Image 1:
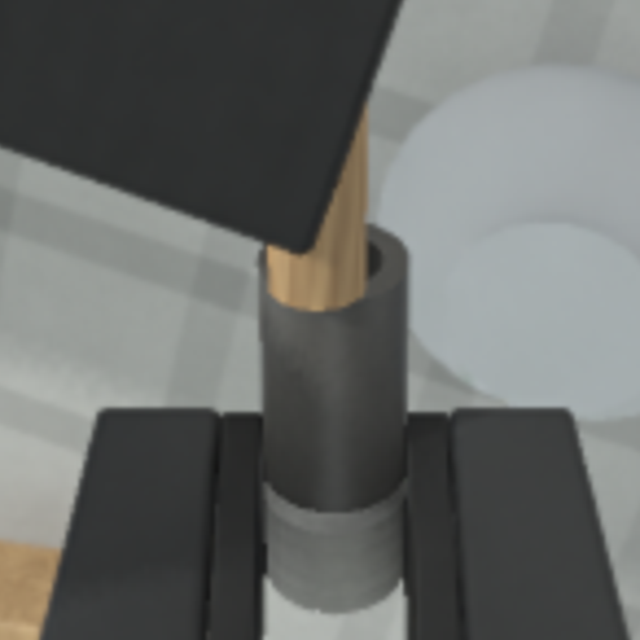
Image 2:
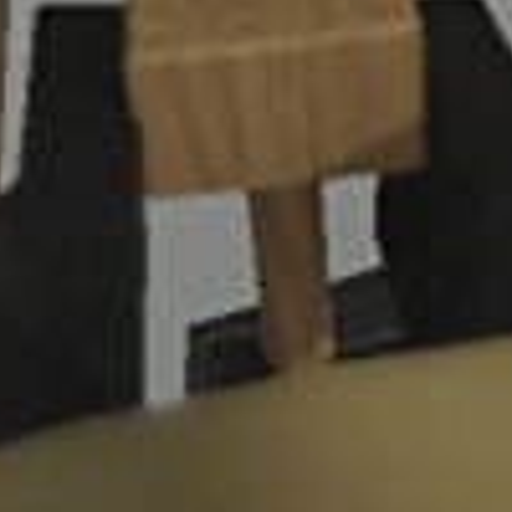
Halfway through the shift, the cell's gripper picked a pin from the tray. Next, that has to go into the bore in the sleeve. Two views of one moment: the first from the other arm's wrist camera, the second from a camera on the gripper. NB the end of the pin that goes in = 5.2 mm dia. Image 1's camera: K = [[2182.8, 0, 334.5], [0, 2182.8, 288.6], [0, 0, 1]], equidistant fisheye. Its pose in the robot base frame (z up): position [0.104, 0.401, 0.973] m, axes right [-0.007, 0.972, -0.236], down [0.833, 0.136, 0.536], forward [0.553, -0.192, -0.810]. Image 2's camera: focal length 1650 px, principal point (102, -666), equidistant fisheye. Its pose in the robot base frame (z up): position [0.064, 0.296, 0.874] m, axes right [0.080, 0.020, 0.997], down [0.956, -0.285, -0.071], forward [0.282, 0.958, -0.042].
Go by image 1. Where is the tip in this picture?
(317, 285)

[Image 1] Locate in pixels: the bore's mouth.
(333, 259)

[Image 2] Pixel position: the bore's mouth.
(239, 364)

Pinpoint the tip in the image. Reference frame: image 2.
(299, 348)

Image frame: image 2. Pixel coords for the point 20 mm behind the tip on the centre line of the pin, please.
(283, 178)

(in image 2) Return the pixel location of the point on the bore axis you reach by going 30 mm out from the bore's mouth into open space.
(232, 91)

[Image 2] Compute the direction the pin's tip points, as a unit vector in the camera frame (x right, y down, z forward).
[0.13, 0.95, 0.30]

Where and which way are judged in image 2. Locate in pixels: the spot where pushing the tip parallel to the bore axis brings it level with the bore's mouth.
(299, 358)

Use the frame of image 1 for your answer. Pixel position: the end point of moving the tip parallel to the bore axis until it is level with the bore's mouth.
(317, 305)

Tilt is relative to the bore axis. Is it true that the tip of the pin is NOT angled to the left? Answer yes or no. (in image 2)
yes

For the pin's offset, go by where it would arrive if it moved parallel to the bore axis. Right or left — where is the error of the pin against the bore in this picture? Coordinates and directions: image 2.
Right

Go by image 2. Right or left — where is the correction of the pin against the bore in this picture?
Left
